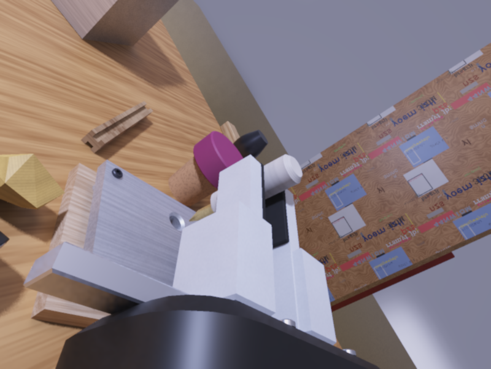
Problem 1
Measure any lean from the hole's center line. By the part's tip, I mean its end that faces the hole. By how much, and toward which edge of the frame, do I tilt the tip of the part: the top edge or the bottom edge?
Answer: 5° toward the bottom edge
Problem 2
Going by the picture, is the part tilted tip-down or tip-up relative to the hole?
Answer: tip-up
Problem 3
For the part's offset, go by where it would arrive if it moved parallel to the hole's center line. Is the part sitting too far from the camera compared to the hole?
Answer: Yes
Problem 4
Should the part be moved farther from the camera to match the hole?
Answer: No
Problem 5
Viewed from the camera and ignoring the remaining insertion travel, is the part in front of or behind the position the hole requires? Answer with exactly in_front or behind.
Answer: behind
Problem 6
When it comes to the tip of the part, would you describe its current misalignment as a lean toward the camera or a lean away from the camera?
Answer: Away
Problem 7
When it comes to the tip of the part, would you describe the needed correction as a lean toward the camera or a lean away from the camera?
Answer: Toward
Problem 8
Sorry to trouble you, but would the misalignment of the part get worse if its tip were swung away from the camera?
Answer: Yes
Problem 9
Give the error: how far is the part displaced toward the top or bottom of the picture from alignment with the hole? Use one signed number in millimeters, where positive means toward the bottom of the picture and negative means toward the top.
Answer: +3.3 mm
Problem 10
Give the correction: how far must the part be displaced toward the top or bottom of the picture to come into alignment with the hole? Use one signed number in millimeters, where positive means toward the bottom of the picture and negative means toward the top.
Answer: -3.3 mm
